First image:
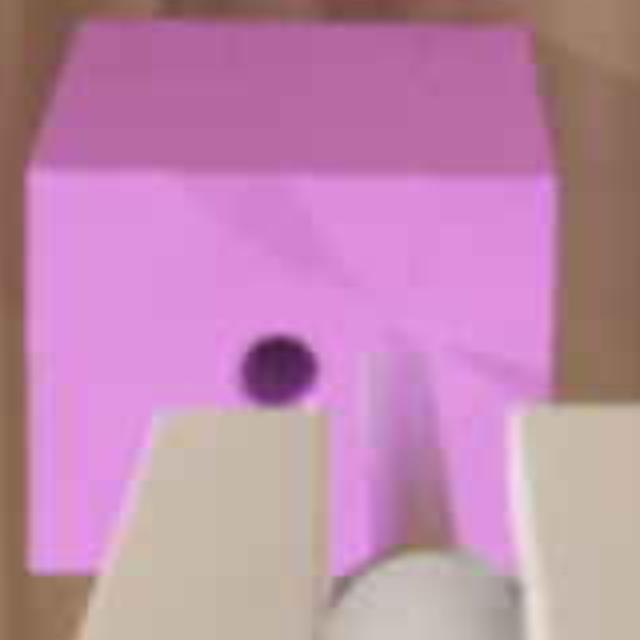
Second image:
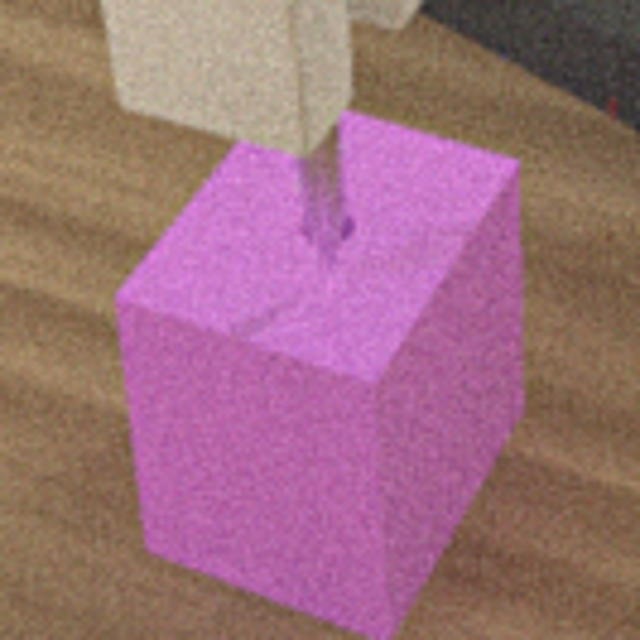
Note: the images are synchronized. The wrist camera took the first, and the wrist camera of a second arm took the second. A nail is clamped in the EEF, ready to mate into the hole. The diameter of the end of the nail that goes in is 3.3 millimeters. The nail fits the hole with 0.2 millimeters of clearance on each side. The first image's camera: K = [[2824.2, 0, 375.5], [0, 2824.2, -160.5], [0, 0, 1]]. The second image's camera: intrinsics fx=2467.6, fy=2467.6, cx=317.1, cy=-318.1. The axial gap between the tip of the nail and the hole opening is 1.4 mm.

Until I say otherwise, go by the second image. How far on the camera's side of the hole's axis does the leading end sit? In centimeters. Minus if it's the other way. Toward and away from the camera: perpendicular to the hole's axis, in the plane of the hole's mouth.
+0.58
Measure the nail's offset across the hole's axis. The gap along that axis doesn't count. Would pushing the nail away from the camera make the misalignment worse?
No
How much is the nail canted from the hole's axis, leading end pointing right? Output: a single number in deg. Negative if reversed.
+1
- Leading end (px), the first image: (390, 331)
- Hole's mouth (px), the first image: (279, 375)
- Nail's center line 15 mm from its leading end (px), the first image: (407, 474)
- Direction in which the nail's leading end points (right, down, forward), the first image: [-0.04, -0.22, 0.98]
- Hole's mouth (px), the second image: (327, 223)
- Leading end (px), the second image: (329, 266)
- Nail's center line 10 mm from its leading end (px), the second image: (318, 155)
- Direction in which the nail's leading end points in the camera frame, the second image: [0.07, 0.85, 0.52]
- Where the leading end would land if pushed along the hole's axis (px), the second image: (330, 280)
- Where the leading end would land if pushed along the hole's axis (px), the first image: (390, 320)
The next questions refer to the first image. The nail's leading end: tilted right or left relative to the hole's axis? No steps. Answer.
Left
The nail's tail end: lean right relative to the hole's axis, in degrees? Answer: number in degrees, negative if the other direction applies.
+2
